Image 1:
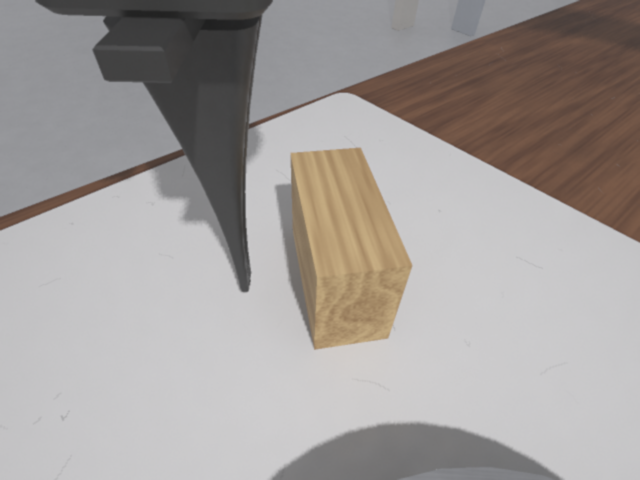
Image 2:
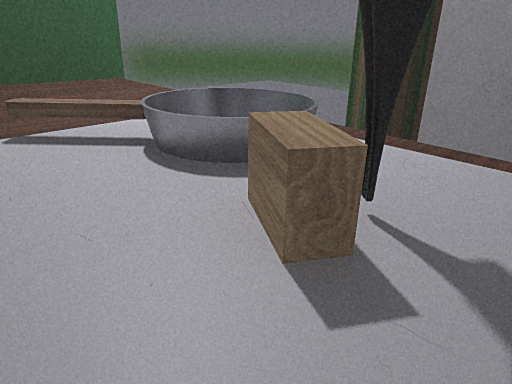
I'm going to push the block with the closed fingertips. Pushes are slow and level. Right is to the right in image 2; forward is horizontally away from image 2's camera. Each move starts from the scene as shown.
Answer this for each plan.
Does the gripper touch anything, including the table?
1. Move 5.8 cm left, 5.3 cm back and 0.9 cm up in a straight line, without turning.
Yes.
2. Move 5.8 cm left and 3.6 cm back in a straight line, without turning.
Yes.
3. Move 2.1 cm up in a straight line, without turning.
No.
